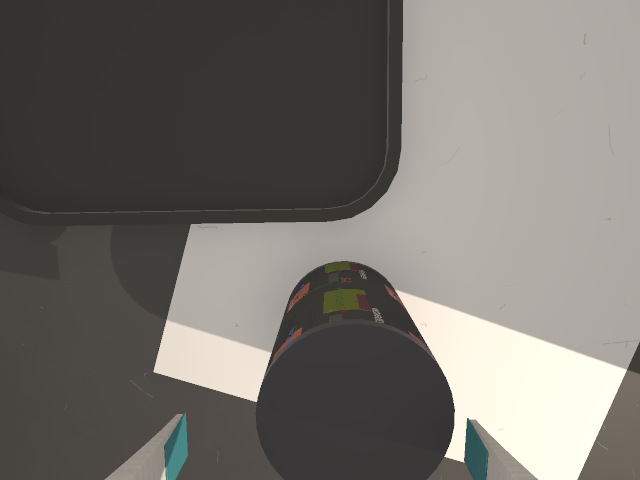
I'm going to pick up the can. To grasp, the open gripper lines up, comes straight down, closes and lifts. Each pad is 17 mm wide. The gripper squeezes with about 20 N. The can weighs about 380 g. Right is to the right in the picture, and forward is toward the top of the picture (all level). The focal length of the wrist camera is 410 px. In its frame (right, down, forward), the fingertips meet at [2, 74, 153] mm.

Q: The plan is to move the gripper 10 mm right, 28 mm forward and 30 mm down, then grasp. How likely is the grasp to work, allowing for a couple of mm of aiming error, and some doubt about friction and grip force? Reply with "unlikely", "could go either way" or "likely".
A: likely

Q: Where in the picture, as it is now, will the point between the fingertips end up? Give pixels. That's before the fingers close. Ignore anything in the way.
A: [348, 334]

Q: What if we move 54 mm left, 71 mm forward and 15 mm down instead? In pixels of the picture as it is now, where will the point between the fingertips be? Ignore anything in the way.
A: [186, 242]
